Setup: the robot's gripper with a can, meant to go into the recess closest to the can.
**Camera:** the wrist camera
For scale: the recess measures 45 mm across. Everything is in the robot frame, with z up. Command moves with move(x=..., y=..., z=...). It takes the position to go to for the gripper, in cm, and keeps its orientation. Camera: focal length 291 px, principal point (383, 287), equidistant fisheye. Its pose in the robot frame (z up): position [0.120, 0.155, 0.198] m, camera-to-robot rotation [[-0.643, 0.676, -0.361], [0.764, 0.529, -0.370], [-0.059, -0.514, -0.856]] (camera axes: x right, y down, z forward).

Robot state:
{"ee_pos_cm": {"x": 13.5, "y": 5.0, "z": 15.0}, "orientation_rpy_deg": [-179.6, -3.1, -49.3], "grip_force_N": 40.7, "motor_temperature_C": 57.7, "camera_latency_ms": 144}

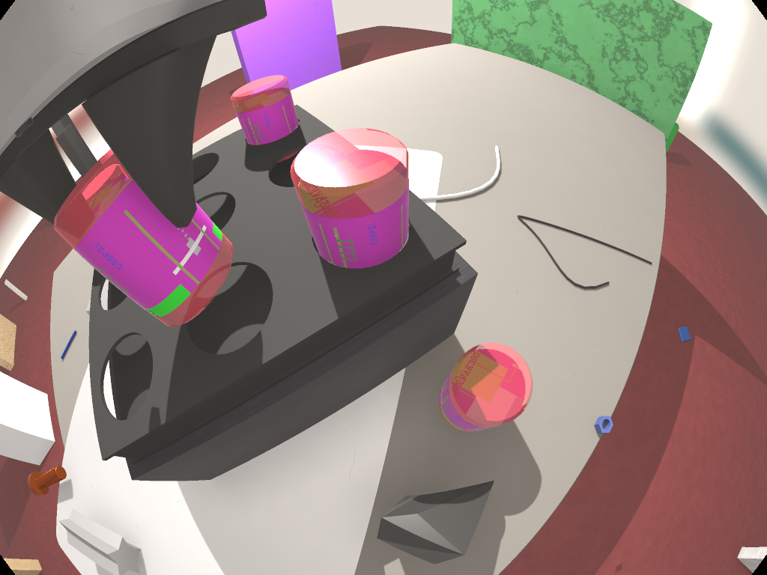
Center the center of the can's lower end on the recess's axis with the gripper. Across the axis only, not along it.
move(x=13.2, y=5.6, z=15.0)
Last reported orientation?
[-179.6, -3.1, -49.3]
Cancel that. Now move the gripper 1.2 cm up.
move(x=13.5, y=5.0, z=16.2)
